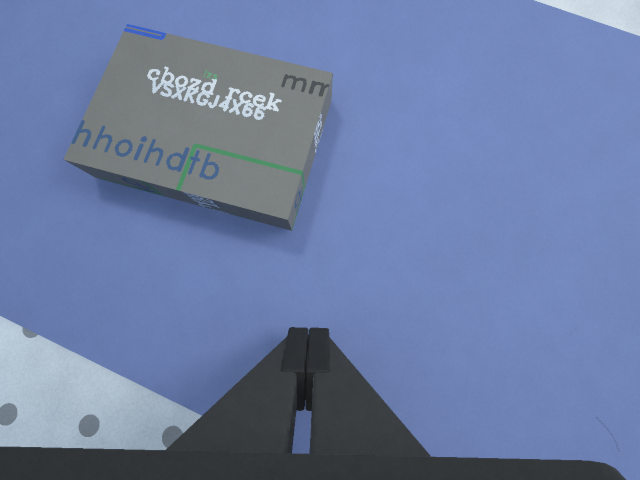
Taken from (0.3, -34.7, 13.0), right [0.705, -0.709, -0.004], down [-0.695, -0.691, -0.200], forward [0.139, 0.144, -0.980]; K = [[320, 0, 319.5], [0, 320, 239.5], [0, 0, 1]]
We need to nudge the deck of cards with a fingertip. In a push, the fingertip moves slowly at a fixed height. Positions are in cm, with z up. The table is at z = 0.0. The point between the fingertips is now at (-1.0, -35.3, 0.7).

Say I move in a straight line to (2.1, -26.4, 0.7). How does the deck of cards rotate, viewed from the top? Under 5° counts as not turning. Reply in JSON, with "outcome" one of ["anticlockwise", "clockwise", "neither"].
{"outcome": "anticlockwise"}
